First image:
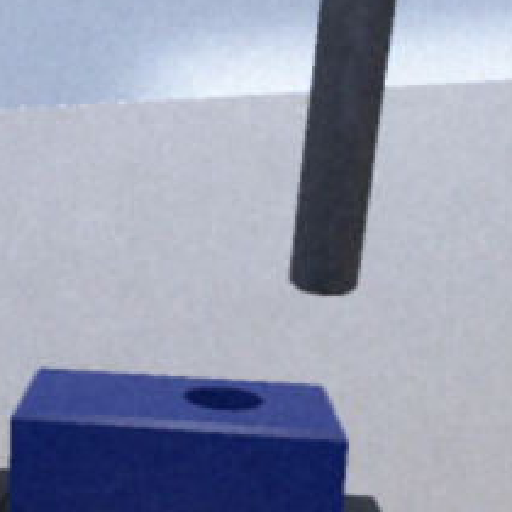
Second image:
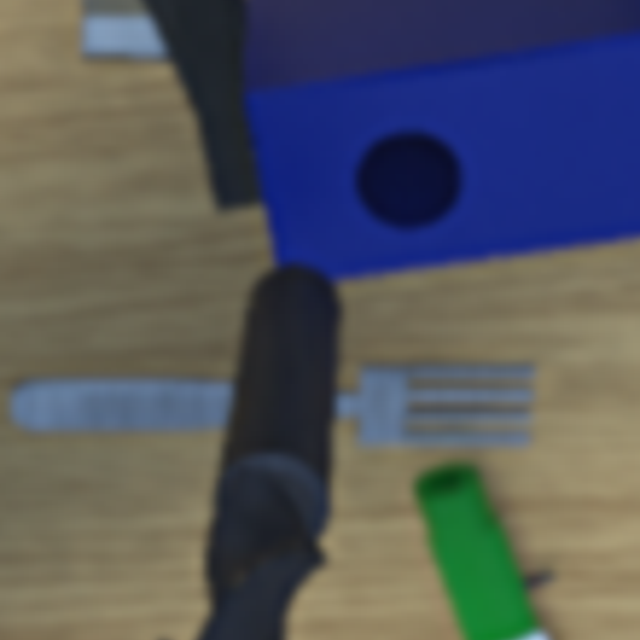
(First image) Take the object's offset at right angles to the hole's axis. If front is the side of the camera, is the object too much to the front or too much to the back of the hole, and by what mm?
Too much to the back, 4 mm.
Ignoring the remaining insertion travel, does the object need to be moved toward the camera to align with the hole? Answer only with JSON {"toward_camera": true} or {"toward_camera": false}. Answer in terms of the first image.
{"toward_camera": true}
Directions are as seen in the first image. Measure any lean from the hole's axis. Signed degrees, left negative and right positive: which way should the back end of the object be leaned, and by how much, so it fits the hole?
-2°
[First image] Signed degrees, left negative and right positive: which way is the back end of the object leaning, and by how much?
+2°
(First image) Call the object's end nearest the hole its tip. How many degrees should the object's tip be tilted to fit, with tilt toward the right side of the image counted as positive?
2°
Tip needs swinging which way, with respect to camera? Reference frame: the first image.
Toward the camera.
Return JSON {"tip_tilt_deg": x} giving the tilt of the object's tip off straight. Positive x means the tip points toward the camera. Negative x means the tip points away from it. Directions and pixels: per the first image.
{"tip_tilt_deg": -5}
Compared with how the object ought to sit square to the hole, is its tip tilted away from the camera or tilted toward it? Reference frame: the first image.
Away from the camera
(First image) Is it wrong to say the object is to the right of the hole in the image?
No
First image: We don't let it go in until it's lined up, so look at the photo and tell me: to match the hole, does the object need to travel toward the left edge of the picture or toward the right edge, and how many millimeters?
Toward the left edge, 9 mm
